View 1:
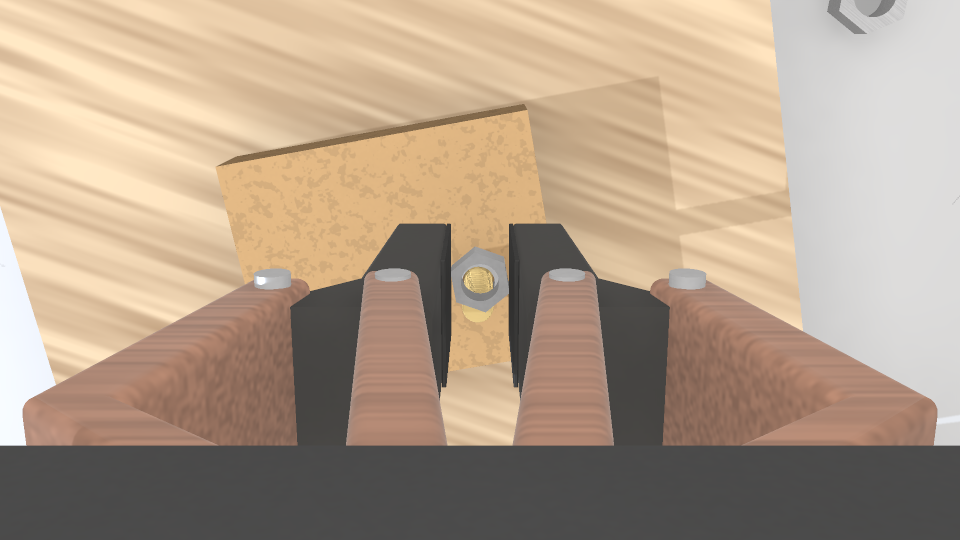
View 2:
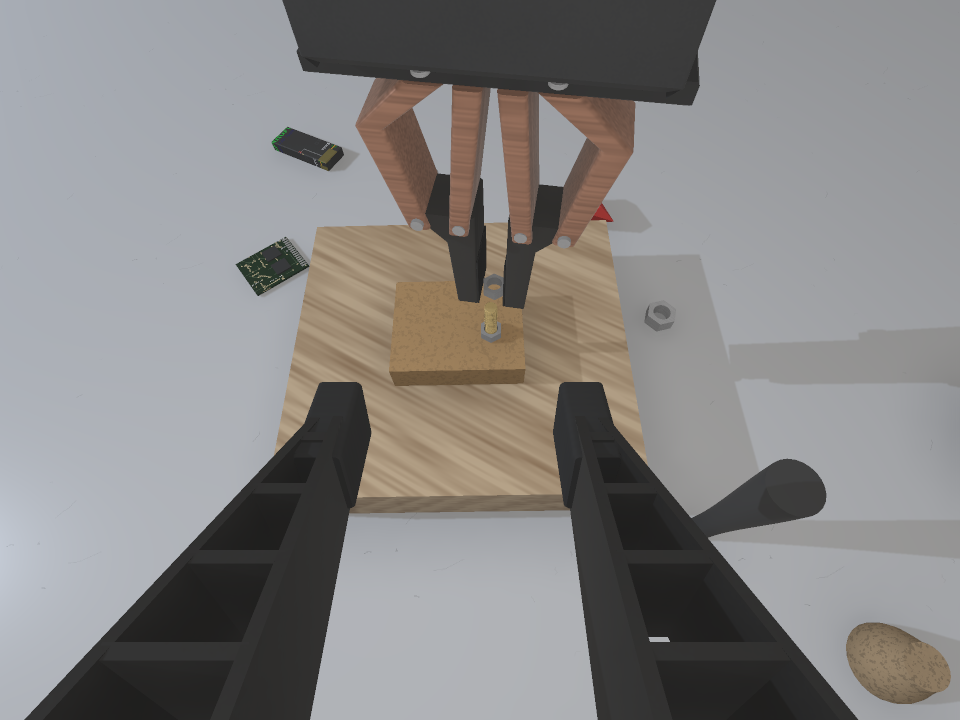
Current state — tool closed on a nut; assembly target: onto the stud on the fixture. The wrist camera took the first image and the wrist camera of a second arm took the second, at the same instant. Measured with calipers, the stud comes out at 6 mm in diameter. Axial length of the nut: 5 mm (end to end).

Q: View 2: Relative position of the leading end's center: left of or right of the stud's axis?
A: Right
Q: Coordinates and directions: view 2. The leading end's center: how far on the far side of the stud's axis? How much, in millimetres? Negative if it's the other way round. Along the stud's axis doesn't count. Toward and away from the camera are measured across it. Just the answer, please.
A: 6.9
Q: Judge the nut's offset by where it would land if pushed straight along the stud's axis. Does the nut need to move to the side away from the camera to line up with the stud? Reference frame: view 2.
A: No
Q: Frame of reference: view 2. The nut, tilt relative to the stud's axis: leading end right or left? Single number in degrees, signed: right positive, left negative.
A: 0
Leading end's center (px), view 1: (480, 275)
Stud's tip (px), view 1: (477, 308)
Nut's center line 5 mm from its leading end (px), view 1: (480, 282)
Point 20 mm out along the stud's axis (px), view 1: (477, 342)
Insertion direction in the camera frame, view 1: [0.00, -0.25, 0.97]
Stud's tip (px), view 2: (490, 307)
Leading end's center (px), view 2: (494, 290)
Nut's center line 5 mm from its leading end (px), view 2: (494, 283)
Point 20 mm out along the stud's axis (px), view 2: (490, 280)
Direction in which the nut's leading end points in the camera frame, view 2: [0.03, 0.46, 0.89]
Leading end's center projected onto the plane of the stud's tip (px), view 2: (494, 294)
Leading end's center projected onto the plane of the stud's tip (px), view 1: (480, 271)
